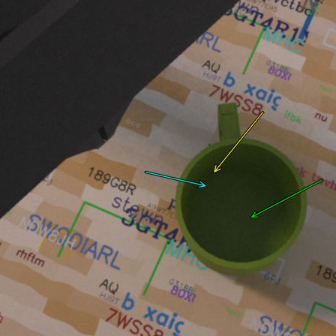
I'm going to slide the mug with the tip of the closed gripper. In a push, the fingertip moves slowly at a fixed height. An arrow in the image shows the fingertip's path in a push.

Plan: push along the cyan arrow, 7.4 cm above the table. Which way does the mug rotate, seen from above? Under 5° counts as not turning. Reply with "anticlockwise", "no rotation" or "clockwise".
no rotation
